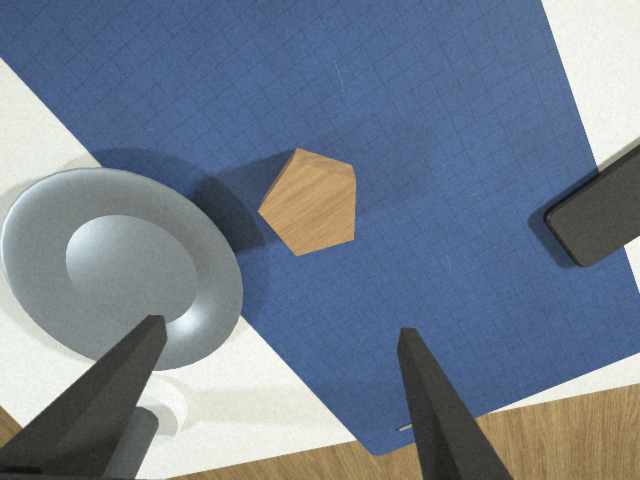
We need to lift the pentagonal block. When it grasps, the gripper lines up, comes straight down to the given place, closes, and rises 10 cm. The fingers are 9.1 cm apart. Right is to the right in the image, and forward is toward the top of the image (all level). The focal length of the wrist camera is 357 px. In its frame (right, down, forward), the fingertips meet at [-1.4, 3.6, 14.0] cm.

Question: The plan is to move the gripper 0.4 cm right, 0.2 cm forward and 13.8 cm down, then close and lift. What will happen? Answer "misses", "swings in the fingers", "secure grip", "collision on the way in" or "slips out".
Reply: secure grip

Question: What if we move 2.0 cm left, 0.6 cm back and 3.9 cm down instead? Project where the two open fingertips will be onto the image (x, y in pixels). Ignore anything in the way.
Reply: [159, 285] and [342, 294]

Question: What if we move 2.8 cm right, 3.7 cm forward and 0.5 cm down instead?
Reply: [229, 234] and [482, 248]
